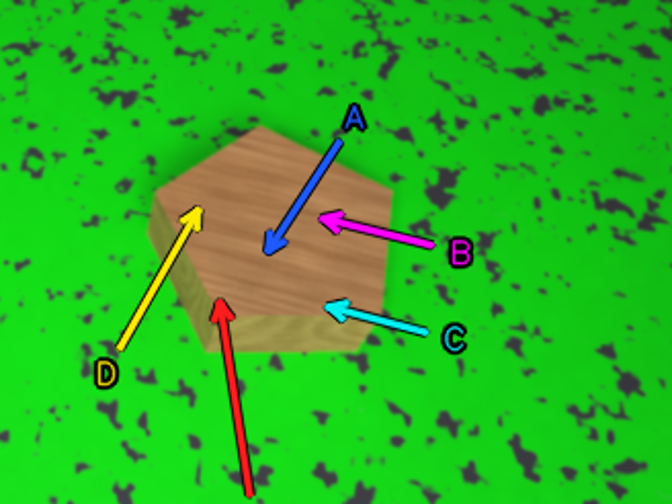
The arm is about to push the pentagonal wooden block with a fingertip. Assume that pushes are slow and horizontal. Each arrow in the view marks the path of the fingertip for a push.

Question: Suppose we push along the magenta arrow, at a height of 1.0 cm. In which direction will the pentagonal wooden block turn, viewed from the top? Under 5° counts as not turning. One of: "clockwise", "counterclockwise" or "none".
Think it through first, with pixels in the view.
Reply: The push goes from (431, 245) to (323, 218).
In the view, it goes mostly left.
The center of mass is at (272, 244).
The push's line passes above the center of mass.
Pushing left, above the center of mass, turns it counterclockwise.
Answer: counterclockwise
